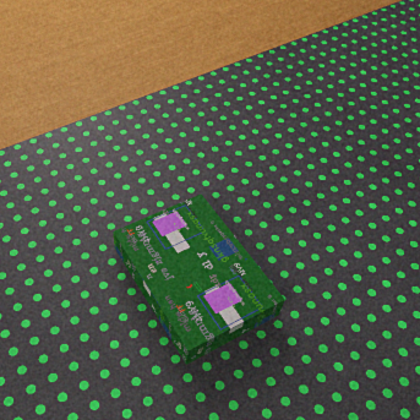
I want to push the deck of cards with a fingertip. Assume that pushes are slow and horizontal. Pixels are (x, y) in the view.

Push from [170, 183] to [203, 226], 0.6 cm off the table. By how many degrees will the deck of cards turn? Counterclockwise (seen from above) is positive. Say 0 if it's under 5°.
-9
